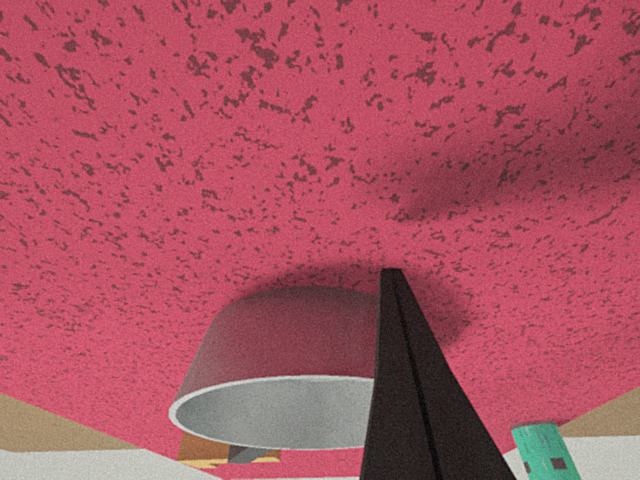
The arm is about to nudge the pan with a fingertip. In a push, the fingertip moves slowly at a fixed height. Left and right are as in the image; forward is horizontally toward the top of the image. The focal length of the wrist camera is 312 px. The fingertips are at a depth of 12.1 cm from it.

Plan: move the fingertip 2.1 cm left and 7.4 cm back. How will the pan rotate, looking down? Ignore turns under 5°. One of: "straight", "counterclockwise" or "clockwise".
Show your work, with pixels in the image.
The push goes from (389, 271) to (331, 352).
In the image, it goes mostly down.
The center of mass is at (308, 371). Projected to the push's height, it's at (307, 382).
The push's line passes through the center of mass.
Pushing down, through the center of mass, slides it with almost no turn.
Answer: straight

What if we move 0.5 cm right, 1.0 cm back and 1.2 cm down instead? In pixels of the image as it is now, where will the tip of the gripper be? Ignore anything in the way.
(391, 262)
